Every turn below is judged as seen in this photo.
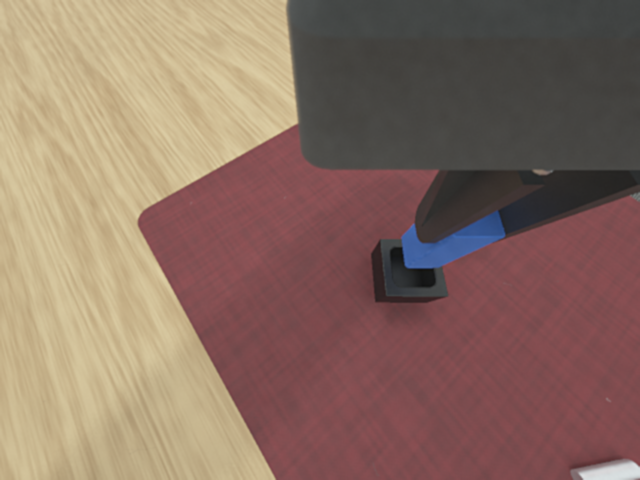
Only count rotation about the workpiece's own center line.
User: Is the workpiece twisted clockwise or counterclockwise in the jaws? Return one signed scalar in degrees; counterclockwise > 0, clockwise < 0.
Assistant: 0
